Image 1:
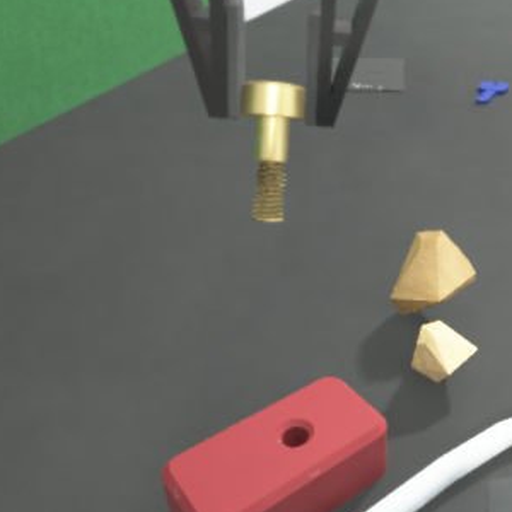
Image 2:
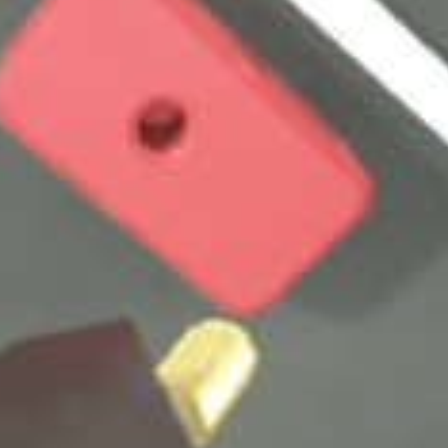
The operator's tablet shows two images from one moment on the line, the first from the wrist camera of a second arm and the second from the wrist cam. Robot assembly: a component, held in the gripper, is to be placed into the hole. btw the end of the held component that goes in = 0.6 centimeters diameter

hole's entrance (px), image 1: (294, 432)
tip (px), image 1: (267, 220)
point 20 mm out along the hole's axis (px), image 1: (288, 365)
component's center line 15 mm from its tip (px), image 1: (272, 139)
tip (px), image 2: (220, 353)
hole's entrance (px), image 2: (163, 131)
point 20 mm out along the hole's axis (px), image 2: (172, 188)
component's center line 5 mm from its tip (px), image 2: (199, 382)
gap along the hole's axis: 55.9 mm
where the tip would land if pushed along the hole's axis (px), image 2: (177, 136)
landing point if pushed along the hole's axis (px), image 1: (289, 438)

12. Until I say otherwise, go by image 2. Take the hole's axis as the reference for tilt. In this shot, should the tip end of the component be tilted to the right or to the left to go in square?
It should be tilted to the left.
